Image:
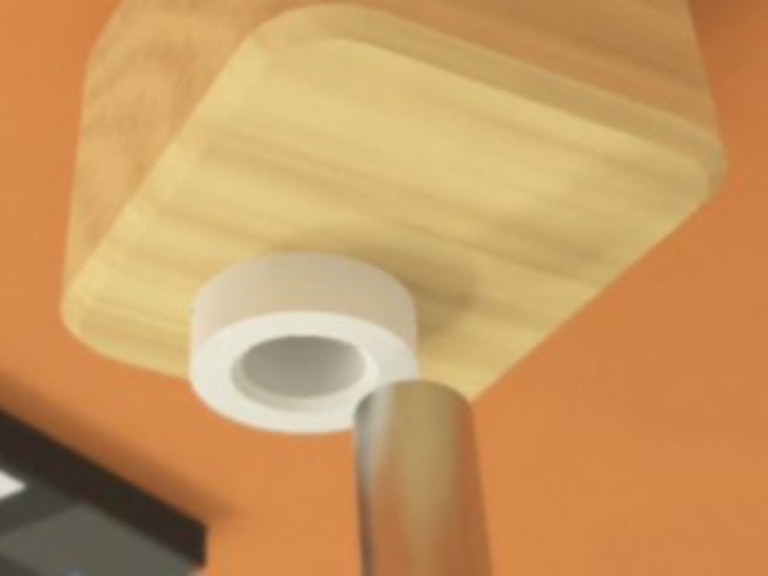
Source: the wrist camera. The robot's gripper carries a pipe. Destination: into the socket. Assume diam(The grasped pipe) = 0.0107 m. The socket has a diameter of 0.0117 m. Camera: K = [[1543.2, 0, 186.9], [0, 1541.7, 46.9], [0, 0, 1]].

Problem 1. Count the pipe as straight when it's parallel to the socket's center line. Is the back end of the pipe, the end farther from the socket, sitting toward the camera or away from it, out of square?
Toward the camera
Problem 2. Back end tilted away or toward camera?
toward
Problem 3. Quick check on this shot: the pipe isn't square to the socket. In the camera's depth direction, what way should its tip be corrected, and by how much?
Toward the camera, 10°
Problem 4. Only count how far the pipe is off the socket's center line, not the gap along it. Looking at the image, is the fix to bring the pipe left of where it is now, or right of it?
The fix is to bring it left.
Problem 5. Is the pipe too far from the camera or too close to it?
Too close to the camera, by 1.3 mm.
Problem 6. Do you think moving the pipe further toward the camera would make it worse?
Yes
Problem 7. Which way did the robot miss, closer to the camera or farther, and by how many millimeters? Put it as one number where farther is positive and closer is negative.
-1.3 mm
